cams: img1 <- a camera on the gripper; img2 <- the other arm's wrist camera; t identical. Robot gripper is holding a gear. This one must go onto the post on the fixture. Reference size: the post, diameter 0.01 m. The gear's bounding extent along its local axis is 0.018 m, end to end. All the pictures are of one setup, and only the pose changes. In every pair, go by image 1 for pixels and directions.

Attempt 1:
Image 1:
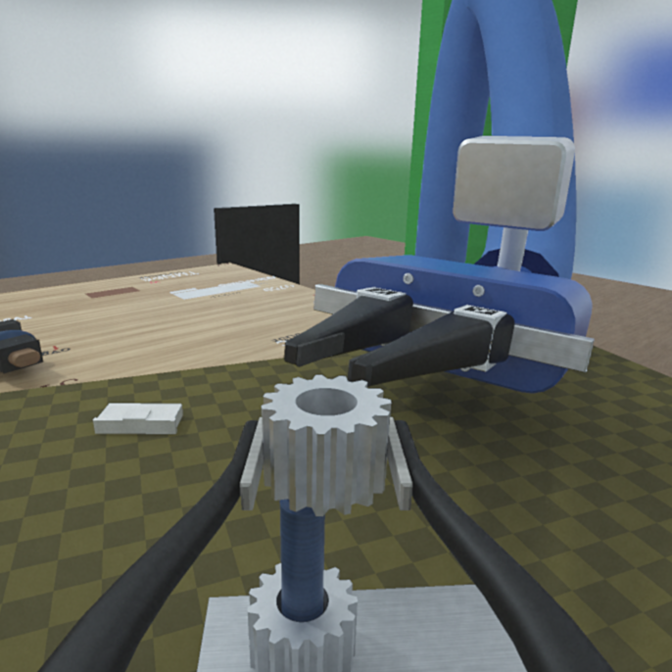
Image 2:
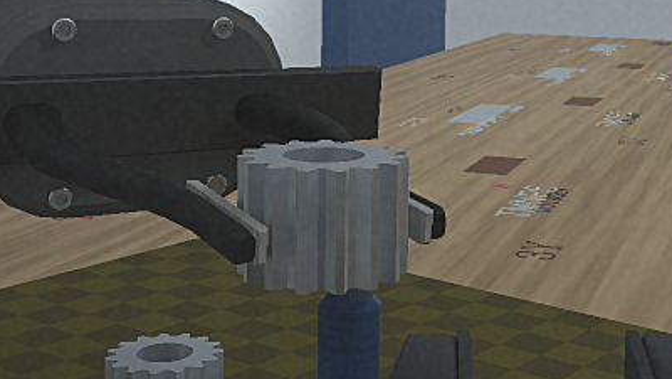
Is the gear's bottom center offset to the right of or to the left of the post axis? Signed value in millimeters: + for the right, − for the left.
+4.8
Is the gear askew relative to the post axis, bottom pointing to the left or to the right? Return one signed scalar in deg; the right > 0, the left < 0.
0
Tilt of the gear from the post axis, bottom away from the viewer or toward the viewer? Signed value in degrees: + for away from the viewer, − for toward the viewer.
0
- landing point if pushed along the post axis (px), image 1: [324, 495]
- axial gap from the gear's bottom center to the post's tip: 4.9 mm

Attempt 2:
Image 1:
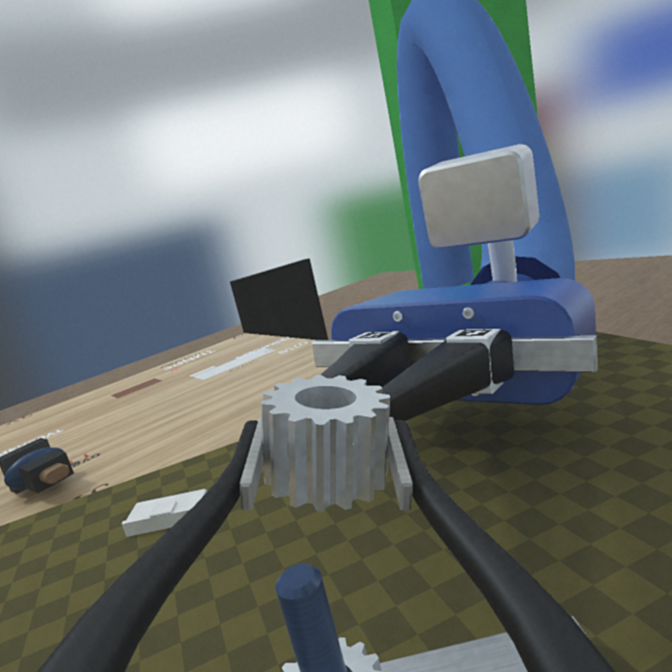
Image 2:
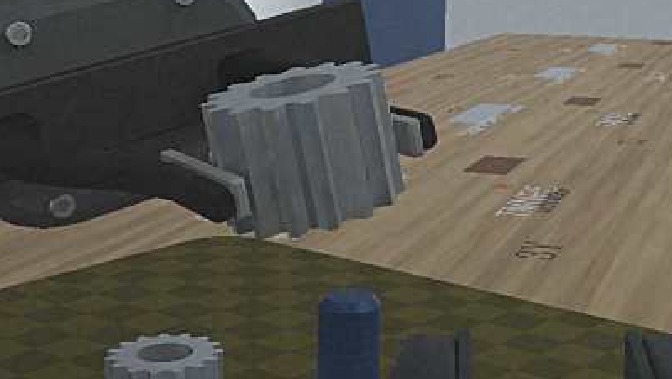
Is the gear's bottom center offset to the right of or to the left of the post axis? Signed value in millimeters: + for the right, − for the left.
+11.2
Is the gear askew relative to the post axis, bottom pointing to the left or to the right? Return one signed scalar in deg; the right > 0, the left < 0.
-12
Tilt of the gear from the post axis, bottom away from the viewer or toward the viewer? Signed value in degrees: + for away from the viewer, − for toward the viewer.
+3
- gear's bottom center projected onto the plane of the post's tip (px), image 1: [342, 543]
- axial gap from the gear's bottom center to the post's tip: 17.3 mm

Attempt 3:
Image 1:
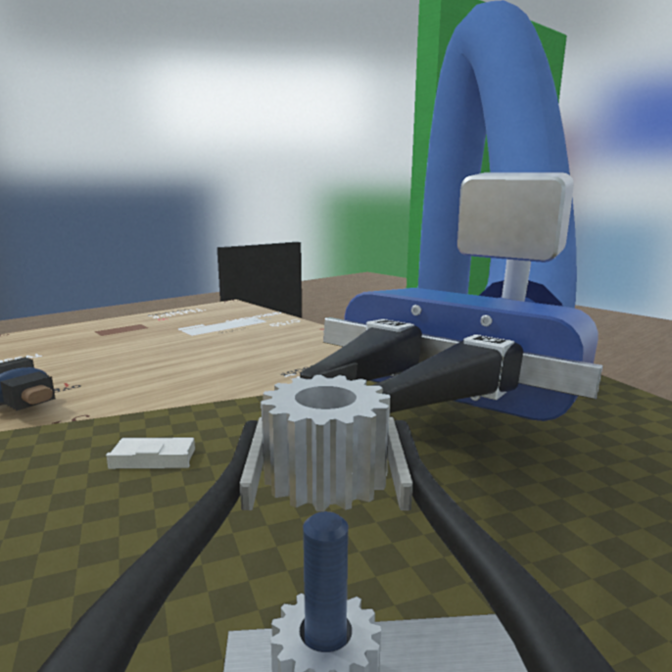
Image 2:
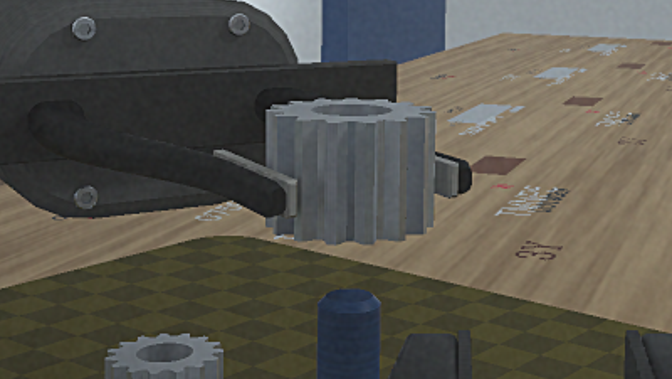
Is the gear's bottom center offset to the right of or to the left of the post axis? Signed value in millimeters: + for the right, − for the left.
0.0
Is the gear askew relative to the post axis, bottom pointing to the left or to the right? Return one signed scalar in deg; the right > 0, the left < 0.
0
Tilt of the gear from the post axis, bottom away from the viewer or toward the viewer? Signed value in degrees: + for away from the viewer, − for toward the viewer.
0
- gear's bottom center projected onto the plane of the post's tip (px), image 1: [325, 521]
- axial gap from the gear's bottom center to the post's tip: 11.5 mm

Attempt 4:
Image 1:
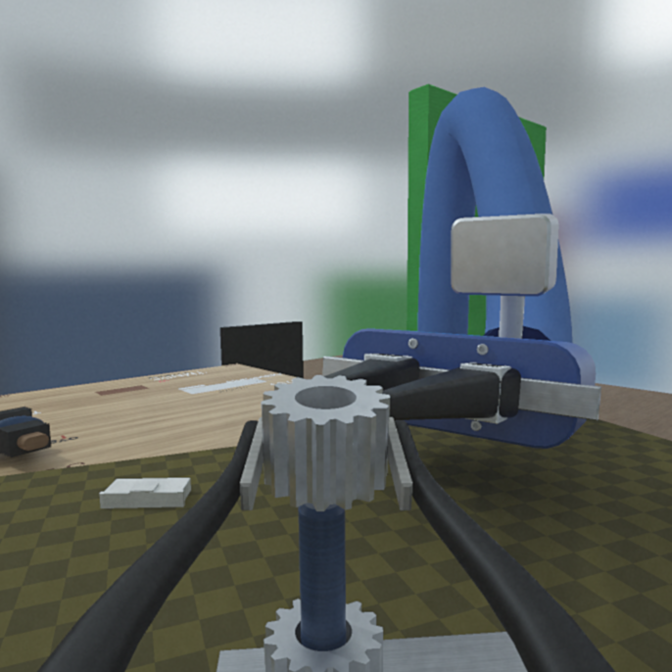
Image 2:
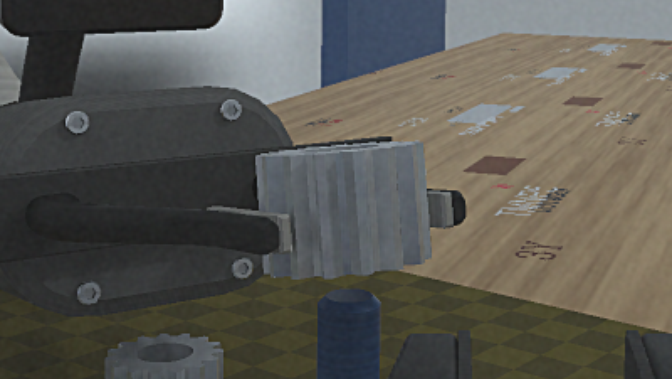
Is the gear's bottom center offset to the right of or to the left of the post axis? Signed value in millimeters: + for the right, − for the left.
+1.0
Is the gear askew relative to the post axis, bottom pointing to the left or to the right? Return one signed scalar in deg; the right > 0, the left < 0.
-1
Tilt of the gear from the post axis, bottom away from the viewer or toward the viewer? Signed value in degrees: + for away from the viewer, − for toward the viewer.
+9
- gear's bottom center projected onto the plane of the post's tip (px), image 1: [325, 499]
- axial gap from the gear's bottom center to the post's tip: 5.5 mm
